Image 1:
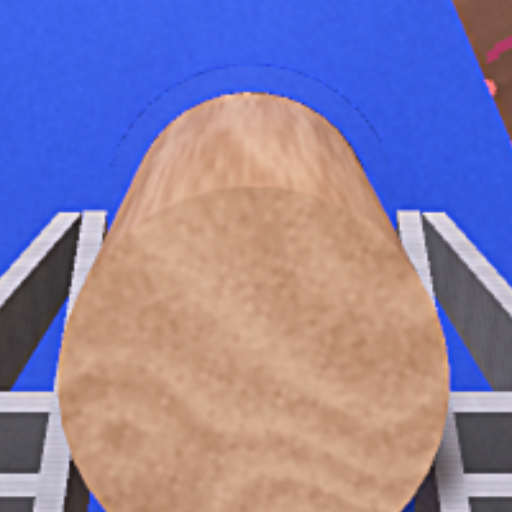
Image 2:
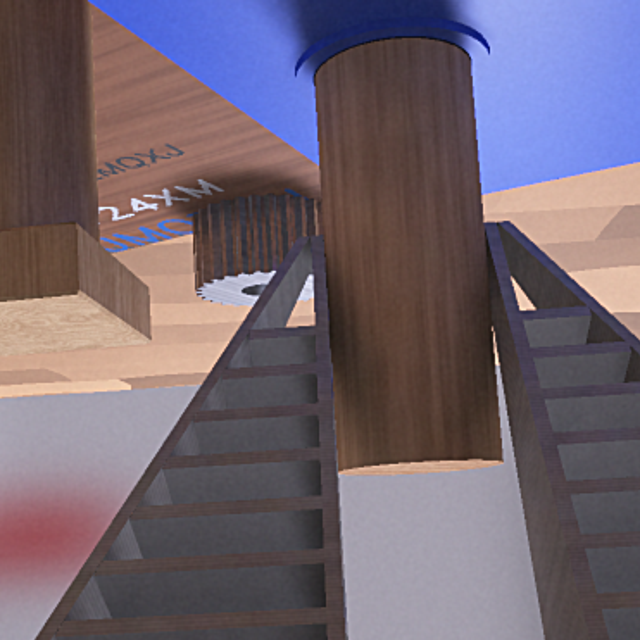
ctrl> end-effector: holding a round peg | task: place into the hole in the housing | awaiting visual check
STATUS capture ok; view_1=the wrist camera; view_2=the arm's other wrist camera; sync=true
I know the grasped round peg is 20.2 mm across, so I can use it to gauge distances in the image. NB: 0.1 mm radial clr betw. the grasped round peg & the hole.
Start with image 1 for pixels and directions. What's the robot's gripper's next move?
It's lined up and straight, so push it straight in.
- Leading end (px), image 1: (250,212)
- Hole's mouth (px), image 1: (250,213)
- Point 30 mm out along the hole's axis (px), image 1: (250,292)
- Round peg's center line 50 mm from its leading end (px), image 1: (253,377)
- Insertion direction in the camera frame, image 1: [0.00, 0.00, 1.00]
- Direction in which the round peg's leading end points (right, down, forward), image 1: [0.00, 0.00, 1.00]
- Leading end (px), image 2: (392,76)
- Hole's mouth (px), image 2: (391,74)
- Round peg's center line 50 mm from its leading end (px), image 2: (419,461)
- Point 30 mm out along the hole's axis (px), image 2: (408,301)
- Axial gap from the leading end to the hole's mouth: 0.2 mm
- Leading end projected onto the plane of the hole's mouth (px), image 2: (392,74)
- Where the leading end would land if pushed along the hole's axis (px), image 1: (250,212)
